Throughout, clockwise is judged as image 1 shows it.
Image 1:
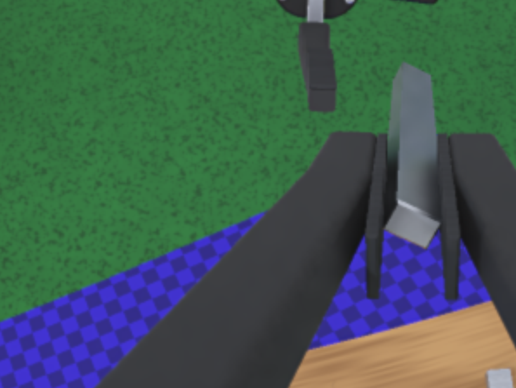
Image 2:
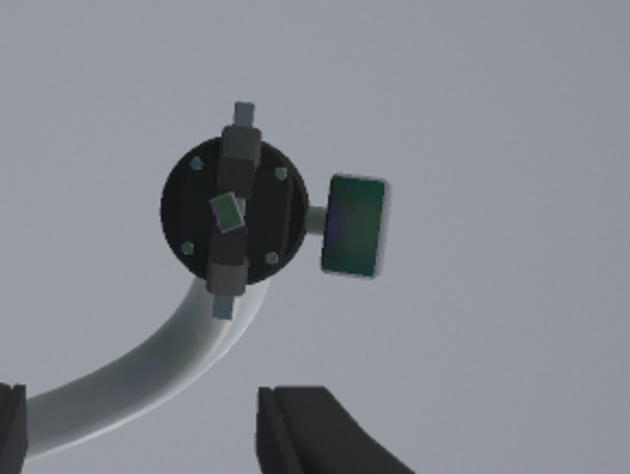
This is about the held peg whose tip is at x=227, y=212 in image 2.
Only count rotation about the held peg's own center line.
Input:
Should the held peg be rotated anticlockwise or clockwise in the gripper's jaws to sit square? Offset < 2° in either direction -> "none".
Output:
Anticlockwise
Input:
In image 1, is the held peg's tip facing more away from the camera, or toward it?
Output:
Away
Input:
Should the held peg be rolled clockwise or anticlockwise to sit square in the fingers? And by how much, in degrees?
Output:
27° anticlockwise
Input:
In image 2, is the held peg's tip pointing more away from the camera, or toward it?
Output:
Toward
